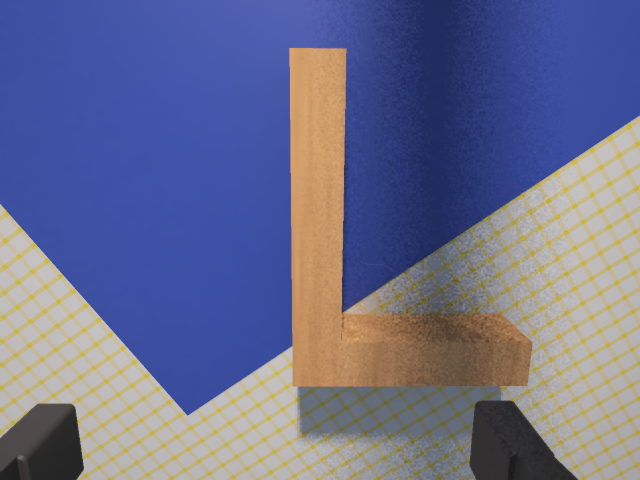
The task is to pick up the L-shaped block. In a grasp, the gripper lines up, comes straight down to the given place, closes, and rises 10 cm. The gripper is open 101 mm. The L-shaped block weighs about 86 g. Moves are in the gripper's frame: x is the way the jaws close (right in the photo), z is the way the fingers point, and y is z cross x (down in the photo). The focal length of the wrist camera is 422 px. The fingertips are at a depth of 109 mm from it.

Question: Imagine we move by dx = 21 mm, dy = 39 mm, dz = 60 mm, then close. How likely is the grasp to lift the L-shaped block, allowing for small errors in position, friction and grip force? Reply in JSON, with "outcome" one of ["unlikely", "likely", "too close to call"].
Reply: {"outcome": "unlikely"}

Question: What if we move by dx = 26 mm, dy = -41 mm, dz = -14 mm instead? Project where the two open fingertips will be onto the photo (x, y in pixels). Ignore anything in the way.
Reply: (146, 306) and (633, 304)

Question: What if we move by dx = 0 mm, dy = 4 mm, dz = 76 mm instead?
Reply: (176, 328) and (407, 327)

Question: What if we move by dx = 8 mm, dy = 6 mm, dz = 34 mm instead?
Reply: (160, 383) and (455, 382)

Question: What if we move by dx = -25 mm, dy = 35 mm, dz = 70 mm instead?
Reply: (119, 399) and (350, 397)
